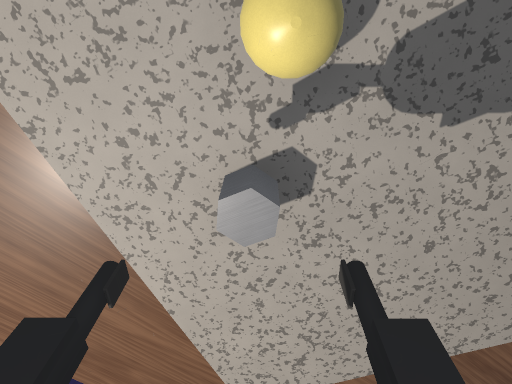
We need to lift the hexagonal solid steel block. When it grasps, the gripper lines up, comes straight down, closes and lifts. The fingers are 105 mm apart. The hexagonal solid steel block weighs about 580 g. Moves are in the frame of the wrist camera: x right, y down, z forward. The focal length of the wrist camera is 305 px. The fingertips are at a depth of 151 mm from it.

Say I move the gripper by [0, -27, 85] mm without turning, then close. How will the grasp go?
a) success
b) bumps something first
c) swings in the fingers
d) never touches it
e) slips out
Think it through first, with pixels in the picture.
Open fingertips: [174, 206] and [309, 205]
Their height above the table: 29 mm
Way in: clear.
The fingers overlap it by 15 mm from their tips.
Width at the pads: 45 mm
Once gripped, the pads press on it about 5° from head-on.
Weight: about 580 g
Center of mass: [248, 204], 3 mm horizontally from the middle of where it's gripped
The pads can hold that.
Answer: a
